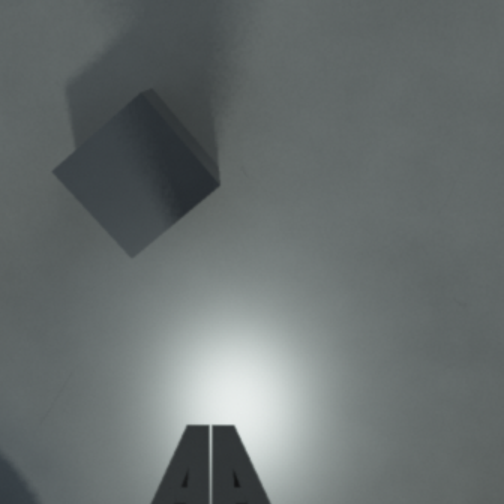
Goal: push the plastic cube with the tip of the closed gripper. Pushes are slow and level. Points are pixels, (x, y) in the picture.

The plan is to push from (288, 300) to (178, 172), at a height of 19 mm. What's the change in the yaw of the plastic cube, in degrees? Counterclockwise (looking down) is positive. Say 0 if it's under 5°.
26
